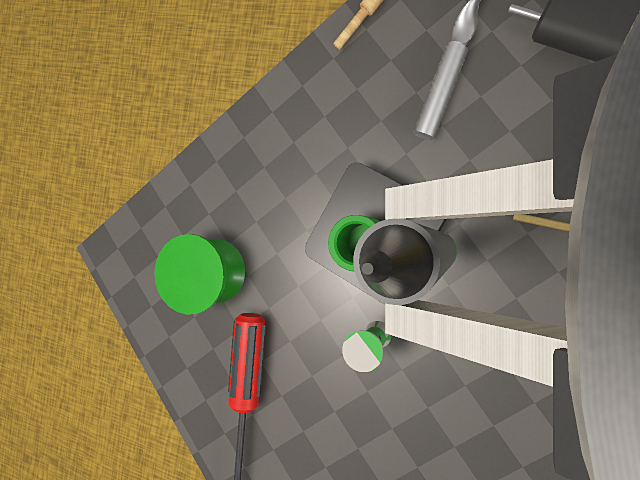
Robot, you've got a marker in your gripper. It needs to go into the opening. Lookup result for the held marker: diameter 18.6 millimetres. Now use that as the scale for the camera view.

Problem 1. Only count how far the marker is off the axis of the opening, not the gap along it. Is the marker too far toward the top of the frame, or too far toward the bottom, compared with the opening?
Too far toward the bottom
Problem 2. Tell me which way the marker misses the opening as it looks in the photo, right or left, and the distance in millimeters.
Right, 40.6 millimeters
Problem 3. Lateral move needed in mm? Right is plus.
-40.6 mm
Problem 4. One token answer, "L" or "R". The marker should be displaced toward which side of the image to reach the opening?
L
